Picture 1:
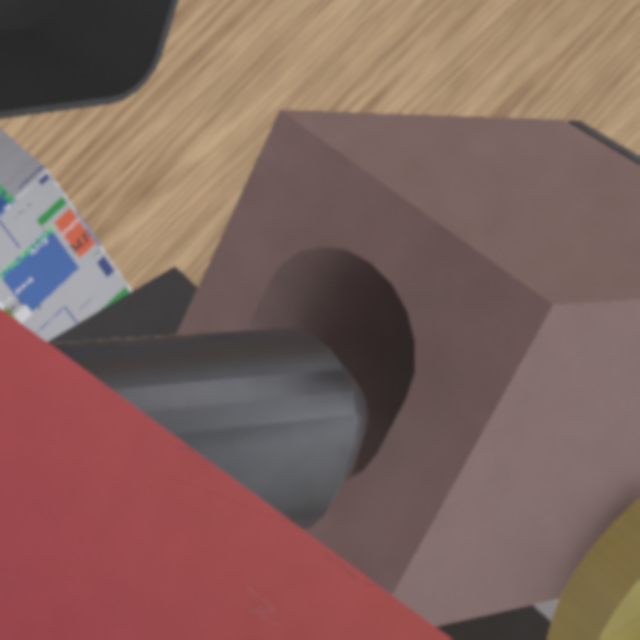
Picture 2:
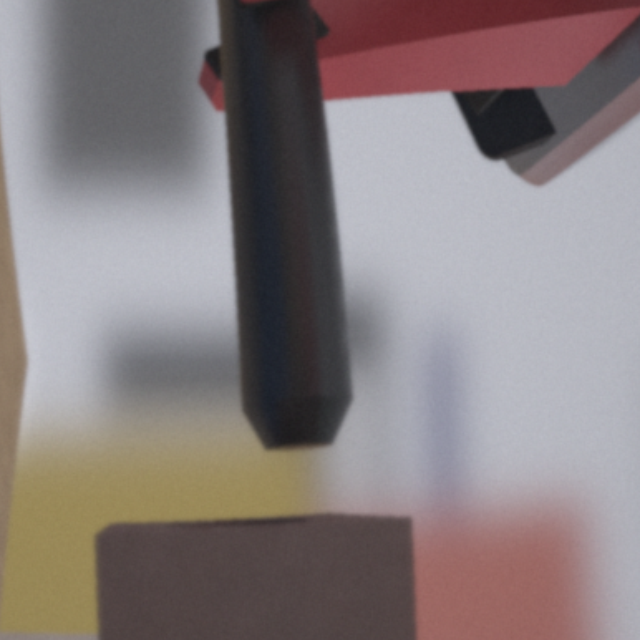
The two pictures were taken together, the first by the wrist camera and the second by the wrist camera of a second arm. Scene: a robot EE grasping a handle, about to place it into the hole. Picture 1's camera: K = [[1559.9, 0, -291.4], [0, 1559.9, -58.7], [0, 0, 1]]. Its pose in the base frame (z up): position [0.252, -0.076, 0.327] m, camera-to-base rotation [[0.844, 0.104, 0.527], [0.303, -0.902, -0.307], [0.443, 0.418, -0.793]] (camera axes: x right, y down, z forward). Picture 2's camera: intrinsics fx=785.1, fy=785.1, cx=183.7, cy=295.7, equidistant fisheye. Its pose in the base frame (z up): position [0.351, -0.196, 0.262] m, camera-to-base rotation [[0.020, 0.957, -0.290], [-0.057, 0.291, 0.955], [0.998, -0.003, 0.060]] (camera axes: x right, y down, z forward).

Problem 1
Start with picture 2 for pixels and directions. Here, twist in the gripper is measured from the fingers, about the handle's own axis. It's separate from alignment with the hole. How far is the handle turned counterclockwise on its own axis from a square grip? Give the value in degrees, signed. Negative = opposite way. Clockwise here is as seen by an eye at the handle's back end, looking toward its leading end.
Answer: 6
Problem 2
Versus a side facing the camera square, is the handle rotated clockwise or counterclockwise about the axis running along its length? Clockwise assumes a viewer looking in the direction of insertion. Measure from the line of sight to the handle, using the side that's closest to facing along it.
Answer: counterclockwise
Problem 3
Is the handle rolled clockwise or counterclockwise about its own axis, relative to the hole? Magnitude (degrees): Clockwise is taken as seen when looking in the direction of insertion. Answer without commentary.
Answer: 10 degrees counterclockwise
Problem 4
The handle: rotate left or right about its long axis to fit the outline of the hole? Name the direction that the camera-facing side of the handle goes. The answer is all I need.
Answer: left
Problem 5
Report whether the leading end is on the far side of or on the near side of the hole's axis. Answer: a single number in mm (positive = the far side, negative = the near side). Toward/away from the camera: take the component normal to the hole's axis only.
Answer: 1.4
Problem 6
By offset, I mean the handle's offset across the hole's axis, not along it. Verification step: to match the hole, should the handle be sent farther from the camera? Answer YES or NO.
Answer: NO
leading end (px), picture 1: (326, 424)
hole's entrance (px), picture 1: (321, 364)
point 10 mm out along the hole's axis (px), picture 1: (223, 372)
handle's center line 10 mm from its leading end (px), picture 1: (221, 436)
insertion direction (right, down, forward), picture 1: [0.86, 0.08, 0.50]
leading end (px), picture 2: (298, 448)
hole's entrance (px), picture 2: (236, 522)
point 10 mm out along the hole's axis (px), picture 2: (231, 414)
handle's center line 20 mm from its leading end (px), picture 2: (284, 243)
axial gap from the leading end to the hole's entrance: 6.6 mm
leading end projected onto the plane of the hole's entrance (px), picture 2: (302, 518)
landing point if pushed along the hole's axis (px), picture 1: (391, 416)
